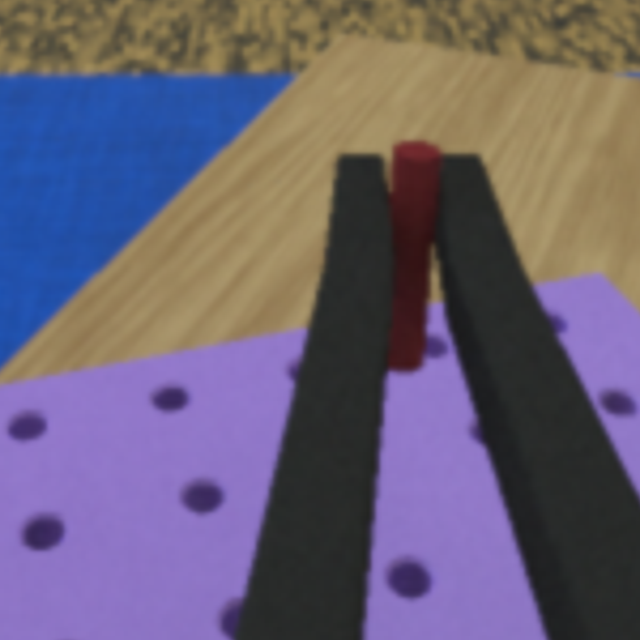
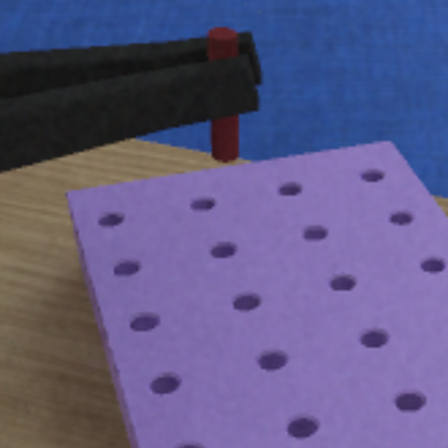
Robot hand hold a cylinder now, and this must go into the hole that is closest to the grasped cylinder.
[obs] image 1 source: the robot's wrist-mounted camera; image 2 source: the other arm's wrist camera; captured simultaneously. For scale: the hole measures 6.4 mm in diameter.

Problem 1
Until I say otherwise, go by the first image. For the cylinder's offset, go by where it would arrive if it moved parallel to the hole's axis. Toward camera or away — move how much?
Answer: 1.7 mm away from the camera.

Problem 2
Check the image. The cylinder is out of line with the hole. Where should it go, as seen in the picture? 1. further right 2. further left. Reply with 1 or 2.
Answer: 1

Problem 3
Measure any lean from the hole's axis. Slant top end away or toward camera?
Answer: toward

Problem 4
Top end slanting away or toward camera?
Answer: away
